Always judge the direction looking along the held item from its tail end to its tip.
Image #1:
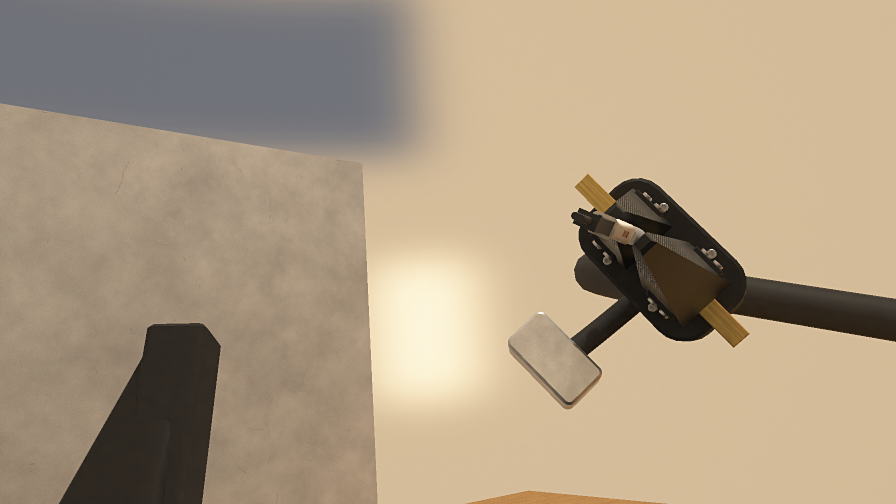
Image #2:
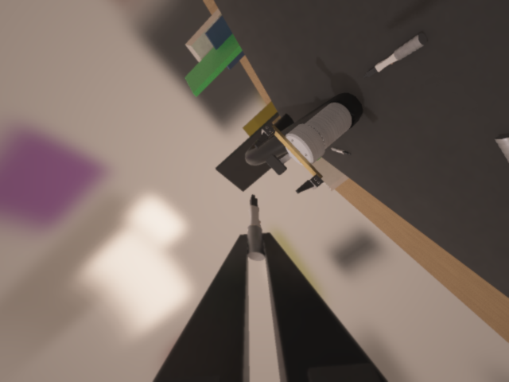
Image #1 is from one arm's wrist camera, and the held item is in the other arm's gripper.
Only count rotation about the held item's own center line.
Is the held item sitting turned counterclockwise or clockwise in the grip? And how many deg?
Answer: clockwise, 21°
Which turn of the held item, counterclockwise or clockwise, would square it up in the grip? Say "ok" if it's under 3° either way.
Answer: counterclockwise
